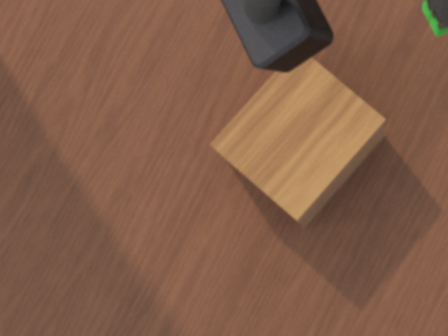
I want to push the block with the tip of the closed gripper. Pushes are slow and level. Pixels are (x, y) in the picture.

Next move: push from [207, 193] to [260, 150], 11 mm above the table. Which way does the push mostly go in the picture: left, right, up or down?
right

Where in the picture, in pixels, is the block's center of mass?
[301, 140]

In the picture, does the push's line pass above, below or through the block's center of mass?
Above it

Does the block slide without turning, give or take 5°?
No.
